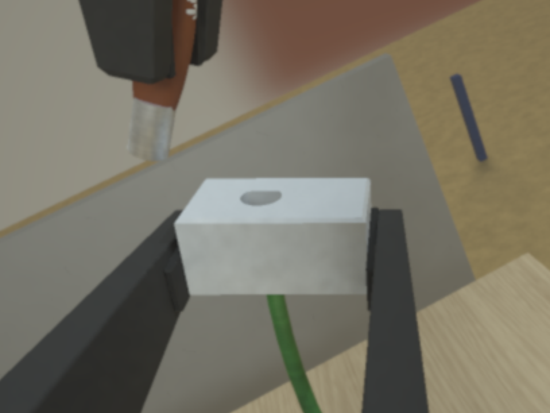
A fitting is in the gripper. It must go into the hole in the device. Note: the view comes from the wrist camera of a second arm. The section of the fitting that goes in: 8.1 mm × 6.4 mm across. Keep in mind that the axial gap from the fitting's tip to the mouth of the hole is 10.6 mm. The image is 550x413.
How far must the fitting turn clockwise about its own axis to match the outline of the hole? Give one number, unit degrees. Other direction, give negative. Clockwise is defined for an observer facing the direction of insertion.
6
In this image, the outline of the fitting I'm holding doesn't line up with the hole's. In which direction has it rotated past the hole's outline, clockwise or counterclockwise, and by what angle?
Counterclockwise, 6°.
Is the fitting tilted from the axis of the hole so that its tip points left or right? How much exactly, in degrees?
Left, 18 deg
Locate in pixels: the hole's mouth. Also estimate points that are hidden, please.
(261, 196)
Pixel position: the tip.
(148, 152)
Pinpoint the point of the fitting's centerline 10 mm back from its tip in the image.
(154, 108)
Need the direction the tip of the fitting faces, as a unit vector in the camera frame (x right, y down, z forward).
[-0.33, 0.83, 0.46]
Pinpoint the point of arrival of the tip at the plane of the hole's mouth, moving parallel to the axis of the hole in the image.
(158, 197)
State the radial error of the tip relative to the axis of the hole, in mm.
22.6 mm
